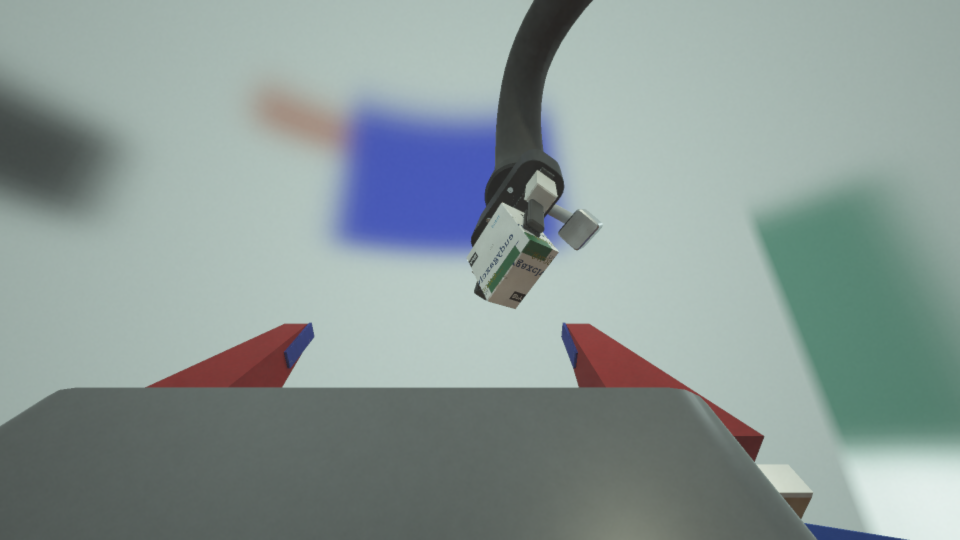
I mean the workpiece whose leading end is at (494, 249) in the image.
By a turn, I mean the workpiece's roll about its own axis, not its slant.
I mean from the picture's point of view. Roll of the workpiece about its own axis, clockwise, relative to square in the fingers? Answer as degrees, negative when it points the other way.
-5
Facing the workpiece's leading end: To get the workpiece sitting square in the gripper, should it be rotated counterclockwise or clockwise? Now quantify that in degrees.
5° clockwise
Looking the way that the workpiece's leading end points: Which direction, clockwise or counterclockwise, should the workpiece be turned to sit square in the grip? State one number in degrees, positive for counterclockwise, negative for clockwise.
5
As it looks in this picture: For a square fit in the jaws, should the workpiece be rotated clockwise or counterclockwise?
Clockwise
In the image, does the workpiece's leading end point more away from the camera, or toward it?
Toward
